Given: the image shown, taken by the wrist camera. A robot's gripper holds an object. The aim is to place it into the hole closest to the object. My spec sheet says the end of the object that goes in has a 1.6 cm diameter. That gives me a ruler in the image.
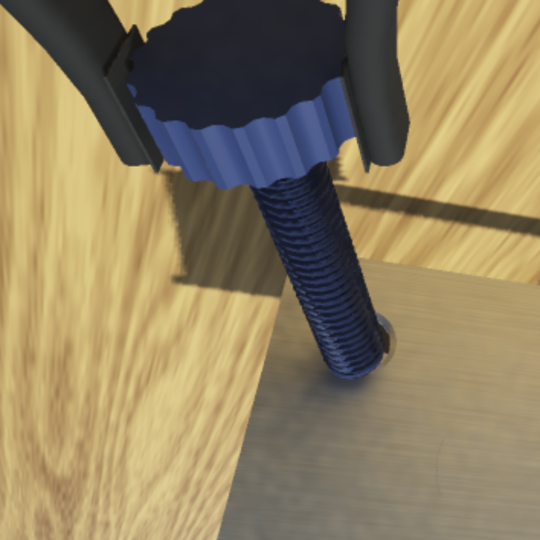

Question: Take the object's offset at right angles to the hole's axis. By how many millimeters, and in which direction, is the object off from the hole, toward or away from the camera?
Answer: 4.9 mm toward the camera

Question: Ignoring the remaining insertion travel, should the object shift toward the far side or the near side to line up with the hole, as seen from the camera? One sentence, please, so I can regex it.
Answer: It should shift toward the far side.

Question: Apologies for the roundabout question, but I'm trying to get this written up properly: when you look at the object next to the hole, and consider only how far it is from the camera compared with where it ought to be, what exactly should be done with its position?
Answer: Move it farther from the camera

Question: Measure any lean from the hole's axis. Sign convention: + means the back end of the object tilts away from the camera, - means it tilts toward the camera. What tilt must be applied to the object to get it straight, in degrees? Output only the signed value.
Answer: -4.8

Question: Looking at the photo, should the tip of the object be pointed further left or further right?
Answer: It should be pointed further left.

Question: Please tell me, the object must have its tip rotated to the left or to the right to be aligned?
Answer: To the left.

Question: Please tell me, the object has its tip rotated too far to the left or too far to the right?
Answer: Too far to the right.
